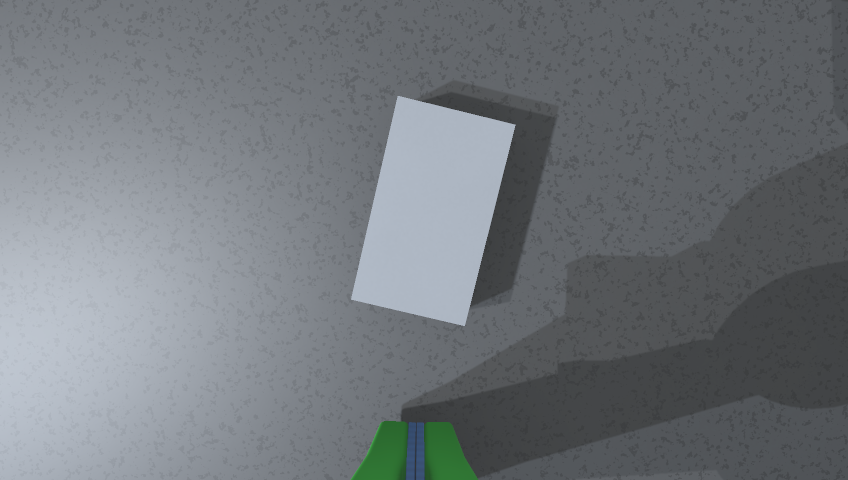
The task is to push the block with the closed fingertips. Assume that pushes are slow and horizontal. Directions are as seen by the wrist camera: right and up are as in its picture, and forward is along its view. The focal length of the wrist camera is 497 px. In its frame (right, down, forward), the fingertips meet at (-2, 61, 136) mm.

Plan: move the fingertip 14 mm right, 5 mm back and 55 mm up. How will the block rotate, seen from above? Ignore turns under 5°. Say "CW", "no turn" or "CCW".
CCW
